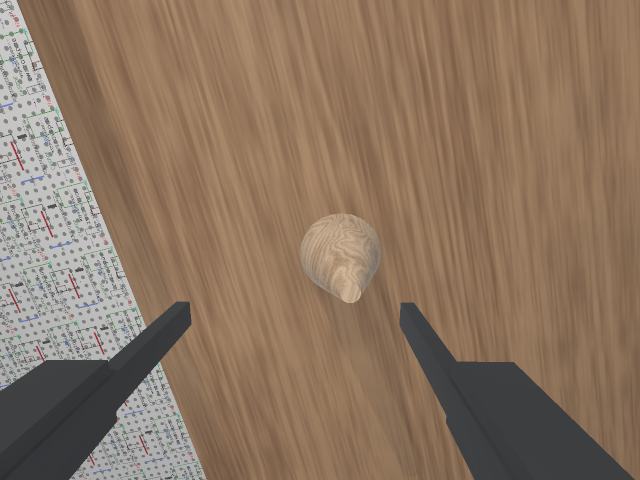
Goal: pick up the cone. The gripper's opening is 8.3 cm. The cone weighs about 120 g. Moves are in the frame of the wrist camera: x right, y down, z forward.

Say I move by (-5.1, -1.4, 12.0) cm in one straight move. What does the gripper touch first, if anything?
Nothing

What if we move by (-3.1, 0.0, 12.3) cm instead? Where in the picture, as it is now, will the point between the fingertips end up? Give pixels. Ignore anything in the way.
(269, 275)

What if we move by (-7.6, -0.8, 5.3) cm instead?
(170, 276)

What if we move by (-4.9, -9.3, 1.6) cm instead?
(190, 98)

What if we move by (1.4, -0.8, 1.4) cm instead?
(328, 287)
